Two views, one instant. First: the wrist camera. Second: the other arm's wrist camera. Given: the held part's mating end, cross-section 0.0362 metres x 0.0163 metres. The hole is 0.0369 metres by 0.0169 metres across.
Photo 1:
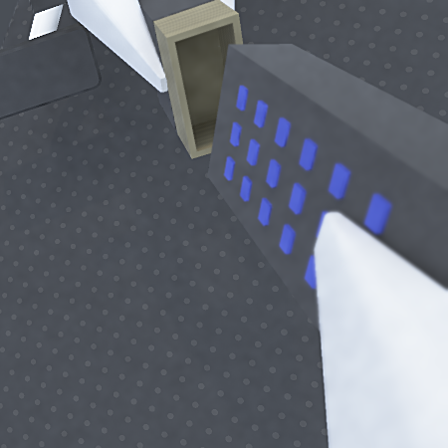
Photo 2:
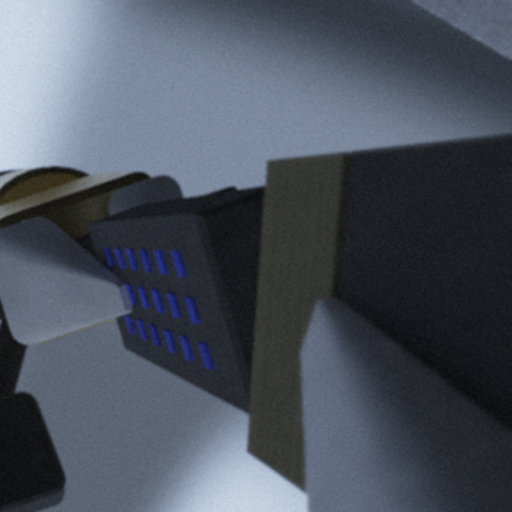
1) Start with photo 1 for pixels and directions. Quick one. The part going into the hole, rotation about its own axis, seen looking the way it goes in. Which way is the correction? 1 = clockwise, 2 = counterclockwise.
2
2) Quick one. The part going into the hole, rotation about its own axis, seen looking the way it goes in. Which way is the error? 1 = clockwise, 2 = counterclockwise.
1
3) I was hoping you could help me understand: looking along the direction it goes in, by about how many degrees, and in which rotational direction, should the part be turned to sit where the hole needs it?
19° counterclockwise
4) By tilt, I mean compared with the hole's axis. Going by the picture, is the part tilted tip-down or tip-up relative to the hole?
tip-down
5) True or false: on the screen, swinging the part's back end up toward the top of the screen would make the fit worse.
True
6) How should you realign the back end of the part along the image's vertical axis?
Tilt it down
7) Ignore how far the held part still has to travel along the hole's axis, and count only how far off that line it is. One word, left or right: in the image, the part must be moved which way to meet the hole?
left
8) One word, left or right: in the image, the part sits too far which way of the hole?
right
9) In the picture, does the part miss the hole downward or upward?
It misses upward in the picture.
